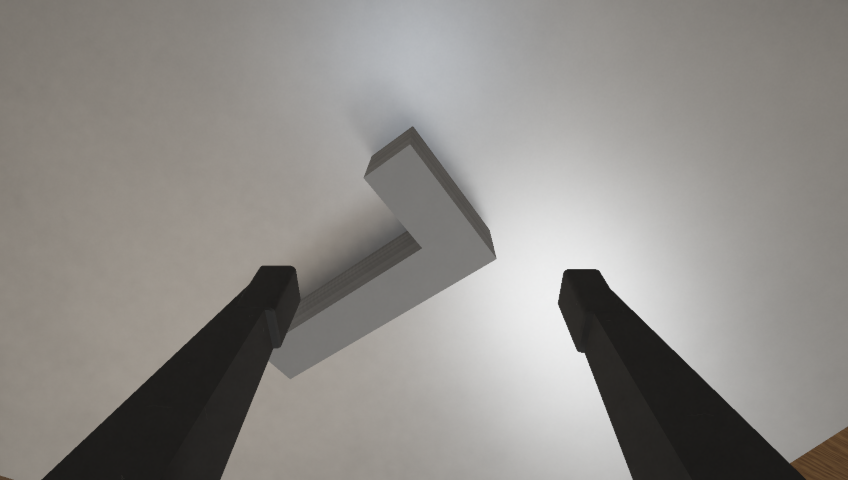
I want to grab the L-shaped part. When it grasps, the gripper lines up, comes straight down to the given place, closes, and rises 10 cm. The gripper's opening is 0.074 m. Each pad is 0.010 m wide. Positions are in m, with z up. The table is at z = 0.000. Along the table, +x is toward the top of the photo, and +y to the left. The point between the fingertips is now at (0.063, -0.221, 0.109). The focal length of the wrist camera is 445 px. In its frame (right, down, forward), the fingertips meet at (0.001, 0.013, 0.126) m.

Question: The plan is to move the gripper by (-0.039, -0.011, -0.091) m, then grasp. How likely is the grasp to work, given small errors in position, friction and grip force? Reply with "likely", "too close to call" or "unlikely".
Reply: likely
